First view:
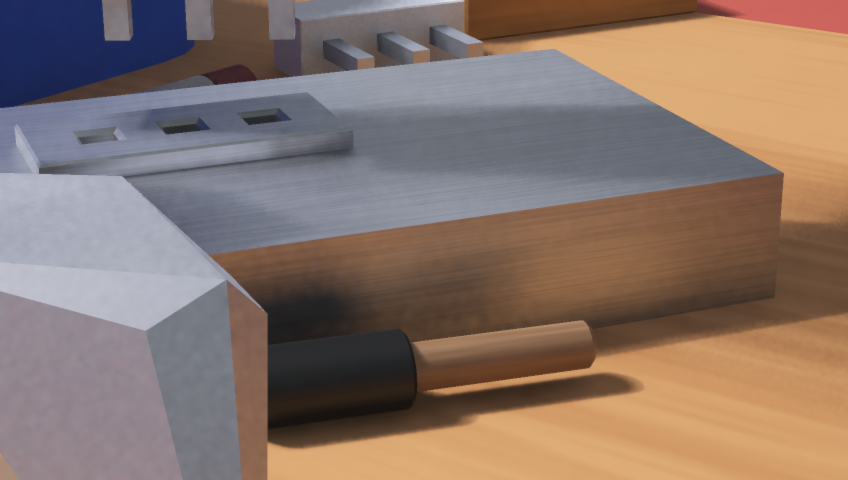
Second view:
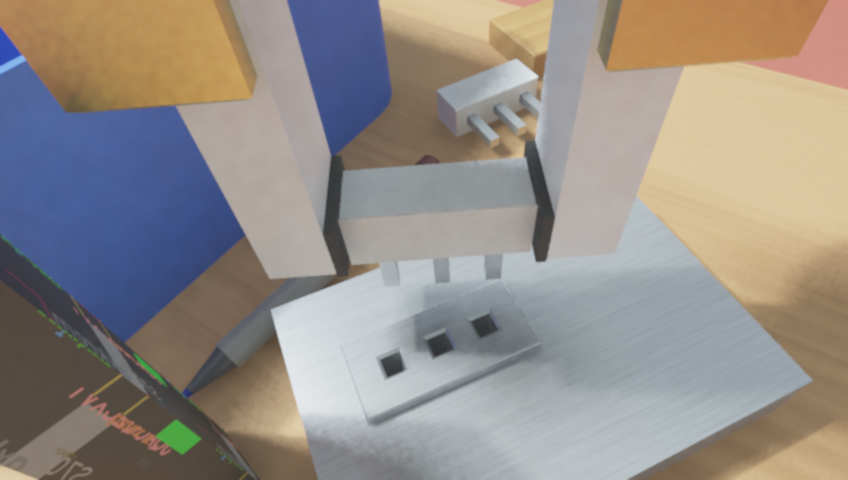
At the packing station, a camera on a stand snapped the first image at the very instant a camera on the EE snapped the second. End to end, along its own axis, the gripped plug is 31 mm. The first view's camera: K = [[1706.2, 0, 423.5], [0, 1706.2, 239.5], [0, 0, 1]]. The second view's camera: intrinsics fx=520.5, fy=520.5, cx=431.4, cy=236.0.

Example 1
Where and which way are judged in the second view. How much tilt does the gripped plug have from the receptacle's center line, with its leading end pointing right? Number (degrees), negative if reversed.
0
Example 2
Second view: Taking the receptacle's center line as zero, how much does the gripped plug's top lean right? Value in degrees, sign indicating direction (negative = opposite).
0
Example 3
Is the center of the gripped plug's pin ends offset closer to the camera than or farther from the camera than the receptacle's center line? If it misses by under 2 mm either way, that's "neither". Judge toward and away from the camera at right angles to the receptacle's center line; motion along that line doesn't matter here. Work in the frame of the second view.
Farther
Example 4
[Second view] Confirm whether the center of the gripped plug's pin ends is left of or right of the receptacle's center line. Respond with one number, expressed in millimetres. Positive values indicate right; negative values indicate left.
2
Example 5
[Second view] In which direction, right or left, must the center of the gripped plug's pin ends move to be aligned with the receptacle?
Left
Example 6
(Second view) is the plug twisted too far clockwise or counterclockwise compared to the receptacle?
clockwise
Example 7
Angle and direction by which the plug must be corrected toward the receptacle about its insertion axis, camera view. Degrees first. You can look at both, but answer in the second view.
21° counterclockwise
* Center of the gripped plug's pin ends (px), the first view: (200, 36)
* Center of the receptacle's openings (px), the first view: (182, 125)
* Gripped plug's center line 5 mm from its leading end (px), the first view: (199, 3)
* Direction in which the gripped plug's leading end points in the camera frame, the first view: [0.00, 0.93, 0.36]
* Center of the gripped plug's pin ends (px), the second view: (442, 276)
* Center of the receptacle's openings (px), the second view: (439, 343)
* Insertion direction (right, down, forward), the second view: [0.06, 0.62, 0.78]
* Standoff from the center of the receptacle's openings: 10 mm
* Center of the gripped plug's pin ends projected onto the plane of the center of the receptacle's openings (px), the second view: (443, 298)
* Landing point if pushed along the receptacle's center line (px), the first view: (204, 100)
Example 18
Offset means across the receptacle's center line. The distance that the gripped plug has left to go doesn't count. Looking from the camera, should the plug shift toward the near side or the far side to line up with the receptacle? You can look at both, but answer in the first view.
Near side
